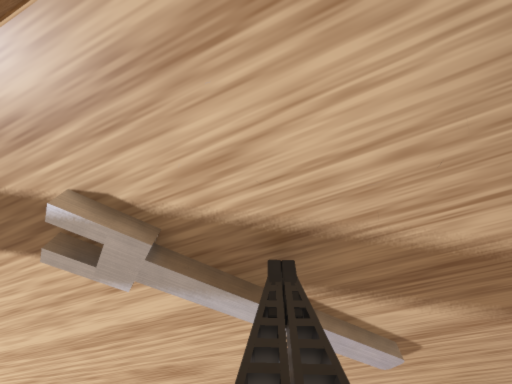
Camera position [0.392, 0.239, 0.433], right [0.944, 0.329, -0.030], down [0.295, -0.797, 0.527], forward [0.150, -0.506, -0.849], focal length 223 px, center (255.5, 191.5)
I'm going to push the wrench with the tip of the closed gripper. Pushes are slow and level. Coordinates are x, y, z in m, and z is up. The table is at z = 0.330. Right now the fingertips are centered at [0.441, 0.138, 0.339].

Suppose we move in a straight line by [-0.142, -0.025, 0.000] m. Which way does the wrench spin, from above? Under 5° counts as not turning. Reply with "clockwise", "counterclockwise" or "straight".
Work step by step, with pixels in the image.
The push goes from [280, 265] to [38, 233].
In the image, it goes mostly left.
The center of mass is at [243, 300].
The push's line passes above the center of mass.
Pushing left, above the center of mass, turns it counterclockwise.
Answer: counterclockwise
